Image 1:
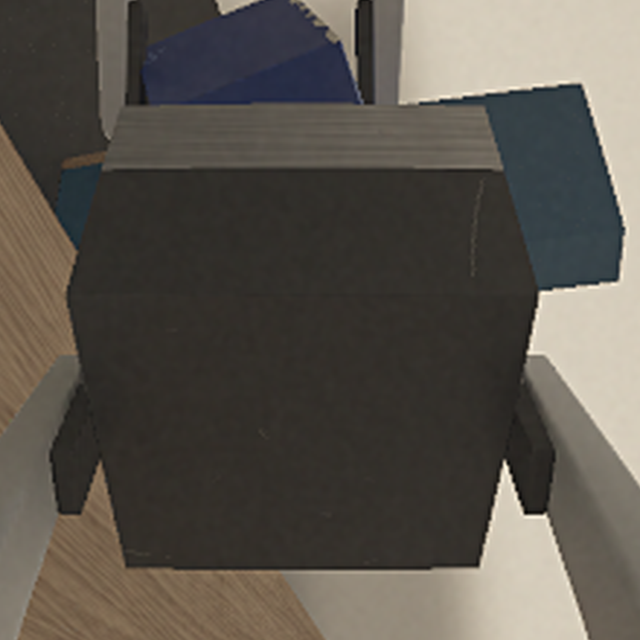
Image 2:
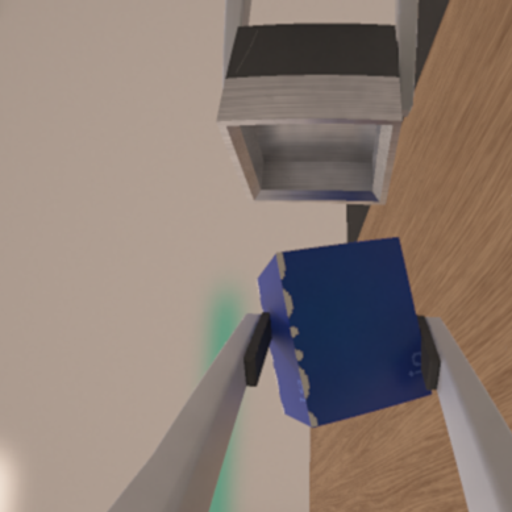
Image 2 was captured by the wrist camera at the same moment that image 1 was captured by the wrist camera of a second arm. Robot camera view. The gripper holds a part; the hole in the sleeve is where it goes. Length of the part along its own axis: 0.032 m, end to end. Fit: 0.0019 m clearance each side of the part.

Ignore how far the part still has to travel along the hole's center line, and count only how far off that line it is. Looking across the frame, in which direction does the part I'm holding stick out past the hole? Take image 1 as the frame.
To the left.
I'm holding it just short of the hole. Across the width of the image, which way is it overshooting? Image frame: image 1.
To the left.
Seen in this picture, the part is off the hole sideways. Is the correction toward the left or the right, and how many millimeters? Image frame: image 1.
Toward the right, 2.7 mm
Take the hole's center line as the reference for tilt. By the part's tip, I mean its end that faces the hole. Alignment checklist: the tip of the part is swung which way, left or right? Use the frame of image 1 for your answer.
right
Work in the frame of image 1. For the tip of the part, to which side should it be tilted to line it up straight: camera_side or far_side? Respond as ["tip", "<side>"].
["tip", "far_side"]
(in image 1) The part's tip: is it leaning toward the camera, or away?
toward
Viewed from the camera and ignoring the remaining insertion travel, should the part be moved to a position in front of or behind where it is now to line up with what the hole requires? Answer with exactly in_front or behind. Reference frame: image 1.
in_front
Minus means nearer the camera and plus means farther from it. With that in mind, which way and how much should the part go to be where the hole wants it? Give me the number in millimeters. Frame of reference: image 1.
-2.1 mm
